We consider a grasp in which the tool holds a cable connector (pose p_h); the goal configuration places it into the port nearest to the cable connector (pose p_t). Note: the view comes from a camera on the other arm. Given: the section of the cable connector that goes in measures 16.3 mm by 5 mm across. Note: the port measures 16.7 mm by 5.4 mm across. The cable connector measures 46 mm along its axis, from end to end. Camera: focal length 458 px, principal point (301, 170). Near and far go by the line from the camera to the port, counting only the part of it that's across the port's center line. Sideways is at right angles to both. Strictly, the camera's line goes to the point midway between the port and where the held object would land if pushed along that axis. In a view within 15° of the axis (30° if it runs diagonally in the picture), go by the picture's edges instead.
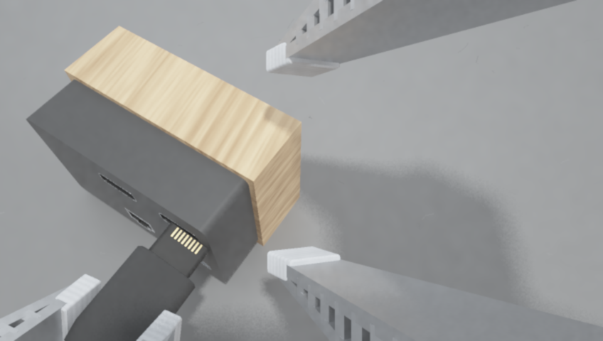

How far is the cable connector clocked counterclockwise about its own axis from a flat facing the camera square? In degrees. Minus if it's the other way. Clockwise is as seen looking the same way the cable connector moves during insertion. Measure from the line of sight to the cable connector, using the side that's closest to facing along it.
4
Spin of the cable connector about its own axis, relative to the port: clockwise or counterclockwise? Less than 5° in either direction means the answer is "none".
Clockwise
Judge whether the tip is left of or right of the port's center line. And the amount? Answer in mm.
Right, 5.0 mm
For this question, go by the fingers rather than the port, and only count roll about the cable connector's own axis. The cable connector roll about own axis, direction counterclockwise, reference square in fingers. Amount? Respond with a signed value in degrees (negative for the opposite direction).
-21
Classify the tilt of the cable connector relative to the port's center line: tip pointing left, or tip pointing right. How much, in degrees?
Left, 1°
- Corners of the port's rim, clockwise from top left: (158, 212), (196, 236), (199, 242), (162, 218)
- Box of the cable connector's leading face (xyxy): [170, 221, 210, 252]
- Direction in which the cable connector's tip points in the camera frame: [0.52, -0.73, 0.45]
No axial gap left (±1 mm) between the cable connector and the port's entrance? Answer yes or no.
Yes
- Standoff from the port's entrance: 0.7 mm
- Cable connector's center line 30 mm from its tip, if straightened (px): (128, 311)
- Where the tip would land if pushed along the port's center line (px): (191, 235)
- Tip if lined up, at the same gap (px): (177, 229)
